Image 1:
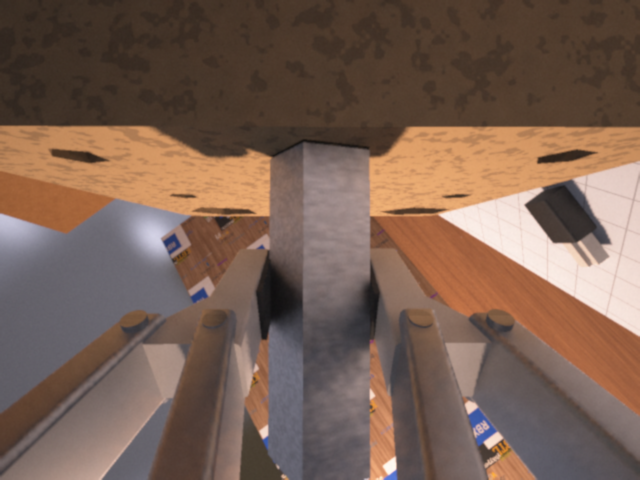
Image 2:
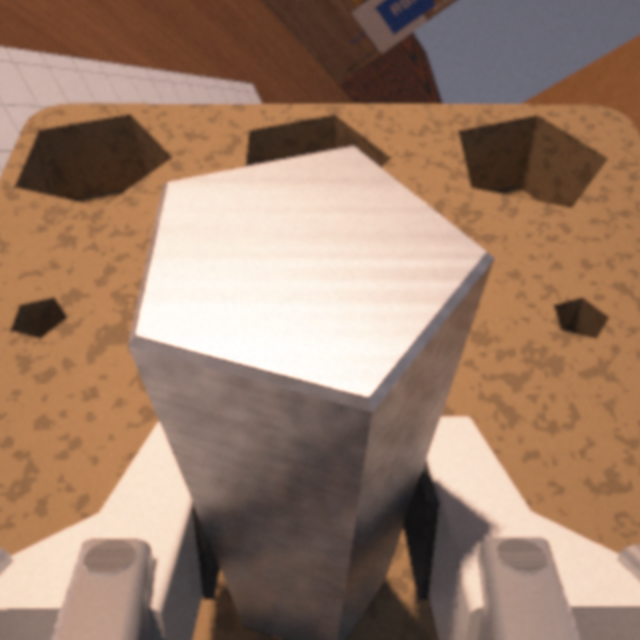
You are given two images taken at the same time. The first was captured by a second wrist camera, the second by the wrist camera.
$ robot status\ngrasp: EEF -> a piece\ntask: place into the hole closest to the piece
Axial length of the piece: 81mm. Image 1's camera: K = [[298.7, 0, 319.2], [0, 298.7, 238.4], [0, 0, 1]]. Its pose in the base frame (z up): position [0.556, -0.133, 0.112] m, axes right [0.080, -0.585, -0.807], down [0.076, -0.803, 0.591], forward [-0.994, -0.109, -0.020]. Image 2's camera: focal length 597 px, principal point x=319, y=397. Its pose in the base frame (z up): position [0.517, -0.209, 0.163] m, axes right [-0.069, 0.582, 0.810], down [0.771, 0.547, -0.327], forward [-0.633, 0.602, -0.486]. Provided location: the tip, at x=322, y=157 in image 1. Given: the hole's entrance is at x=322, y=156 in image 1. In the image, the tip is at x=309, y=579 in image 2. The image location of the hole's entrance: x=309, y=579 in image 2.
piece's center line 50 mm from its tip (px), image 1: x=321, y=341
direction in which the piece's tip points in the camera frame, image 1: [0.00, -1.00, 0.03]
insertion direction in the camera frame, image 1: [0.00, -1.00, 0.03]
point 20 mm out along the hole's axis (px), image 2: x=308, y=541
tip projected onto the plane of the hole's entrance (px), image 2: x=309, y=579
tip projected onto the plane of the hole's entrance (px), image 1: x=322, y=156

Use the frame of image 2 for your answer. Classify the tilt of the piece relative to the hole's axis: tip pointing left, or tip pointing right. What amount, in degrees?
0°

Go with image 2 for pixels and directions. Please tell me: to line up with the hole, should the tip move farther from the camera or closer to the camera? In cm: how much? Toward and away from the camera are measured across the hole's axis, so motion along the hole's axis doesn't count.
farther, 0.01 cm

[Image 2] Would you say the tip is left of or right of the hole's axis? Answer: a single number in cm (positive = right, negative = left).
0.00
